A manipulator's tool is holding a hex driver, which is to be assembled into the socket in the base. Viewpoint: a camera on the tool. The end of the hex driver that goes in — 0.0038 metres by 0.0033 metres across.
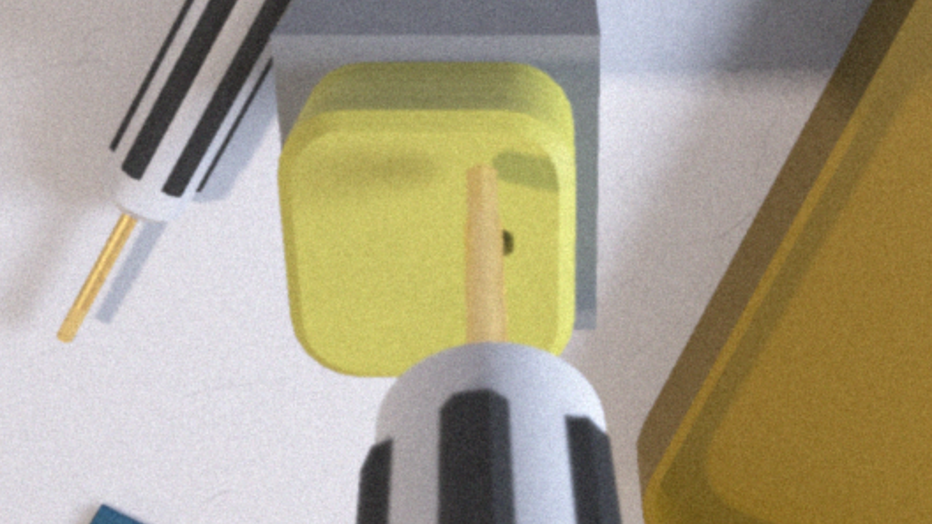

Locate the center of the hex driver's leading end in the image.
(481, 176)

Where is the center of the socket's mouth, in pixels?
(496, 243)

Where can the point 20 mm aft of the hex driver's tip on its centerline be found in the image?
(485, 282)

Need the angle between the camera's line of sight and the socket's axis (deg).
24

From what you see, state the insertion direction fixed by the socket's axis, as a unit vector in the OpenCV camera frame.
[0.00, -0.43, 0.90]

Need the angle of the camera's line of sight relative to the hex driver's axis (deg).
30

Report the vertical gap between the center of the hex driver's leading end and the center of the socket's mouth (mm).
3

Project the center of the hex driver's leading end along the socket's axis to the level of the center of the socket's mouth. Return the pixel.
(482, 165)

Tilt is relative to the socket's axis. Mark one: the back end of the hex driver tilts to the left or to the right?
right

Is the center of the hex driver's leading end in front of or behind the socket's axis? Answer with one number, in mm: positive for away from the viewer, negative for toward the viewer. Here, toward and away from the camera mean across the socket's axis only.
-9

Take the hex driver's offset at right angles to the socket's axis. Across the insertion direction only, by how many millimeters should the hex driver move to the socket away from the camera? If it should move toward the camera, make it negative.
+9 mm

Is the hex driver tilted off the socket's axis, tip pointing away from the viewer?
No

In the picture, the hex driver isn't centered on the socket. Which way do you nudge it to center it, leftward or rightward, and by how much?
Rightward, 2 mm
